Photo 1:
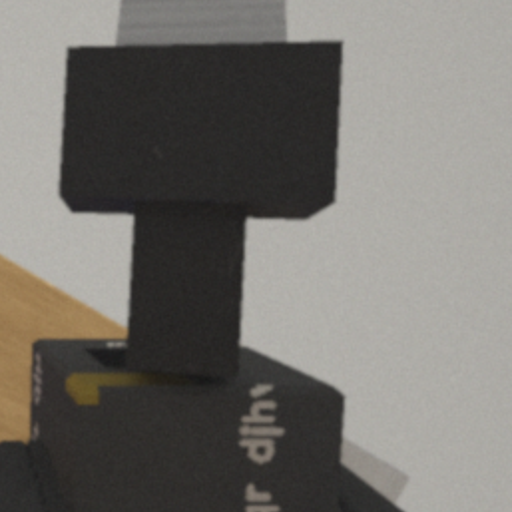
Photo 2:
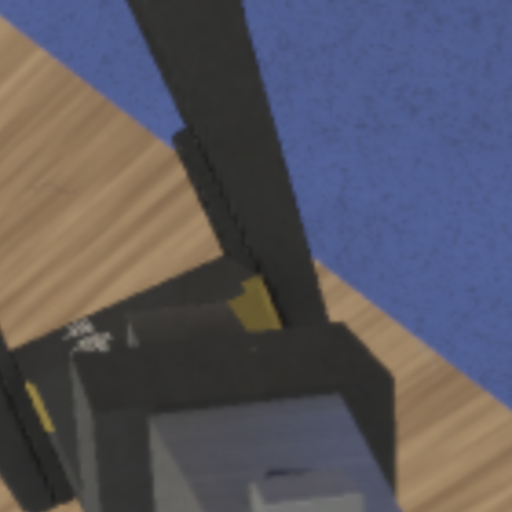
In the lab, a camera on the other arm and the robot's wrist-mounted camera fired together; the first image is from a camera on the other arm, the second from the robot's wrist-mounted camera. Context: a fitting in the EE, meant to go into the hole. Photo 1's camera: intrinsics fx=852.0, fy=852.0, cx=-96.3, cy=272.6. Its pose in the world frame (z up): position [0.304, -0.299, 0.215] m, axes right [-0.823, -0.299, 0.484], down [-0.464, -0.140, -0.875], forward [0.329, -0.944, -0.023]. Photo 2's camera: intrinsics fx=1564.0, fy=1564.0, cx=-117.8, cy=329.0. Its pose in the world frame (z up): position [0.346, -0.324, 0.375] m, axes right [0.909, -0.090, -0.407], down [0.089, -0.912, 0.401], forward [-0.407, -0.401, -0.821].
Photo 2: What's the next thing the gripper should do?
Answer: Swing the fitting's rear end 8 degrees toward the top of the picture, pivoting on its tip. Twist it 17 degrees counterclockwise, as seen from its rear end. Move the fitting 6 mm right and 10 mm toward the bottom of the picture. Then guide it straight in.
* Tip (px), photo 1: (178, 370)
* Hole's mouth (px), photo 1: (140, 357)
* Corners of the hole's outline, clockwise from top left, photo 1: (82, 348), (171, 348), (205, 368), (105, 367)
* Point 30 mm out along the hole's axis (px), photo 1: (149, 115)
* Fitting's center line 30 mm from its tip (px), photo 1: (193, 104)
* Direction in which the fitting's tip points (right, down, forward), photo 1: [-0.06, 1.00, -0.03]
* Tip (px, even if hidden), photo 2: (177, 354)
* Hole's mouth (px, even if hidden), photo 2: (221, 442)
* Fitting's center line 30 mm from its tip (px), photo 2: (236, 459)
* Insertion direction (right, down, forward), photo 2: [0.00, -0.17, 0.98]
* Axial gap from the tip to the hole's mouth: 1 mm
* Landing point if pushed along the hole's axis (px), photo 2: (175, 352)
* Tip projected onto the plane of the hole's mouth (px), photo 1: (178, 379)
